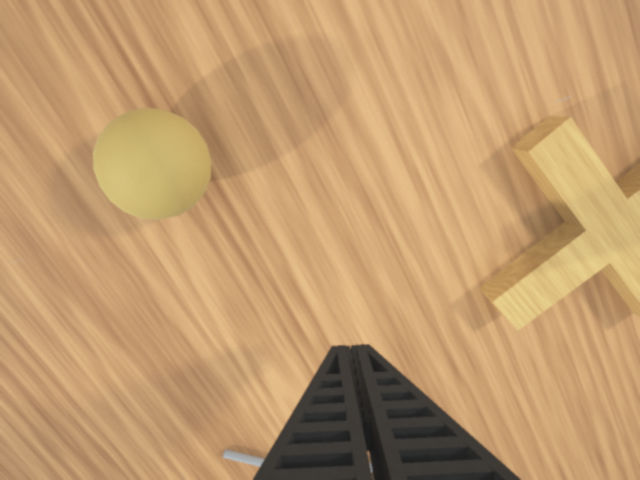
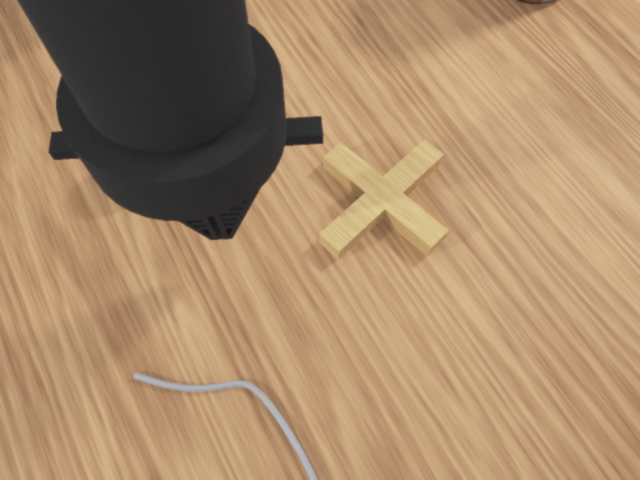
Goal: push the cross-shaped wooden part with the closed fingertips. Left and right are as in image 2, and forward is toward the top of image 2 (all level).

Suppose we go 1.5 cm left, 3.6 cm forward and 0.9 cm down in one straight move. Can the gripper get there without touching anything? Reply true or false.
true
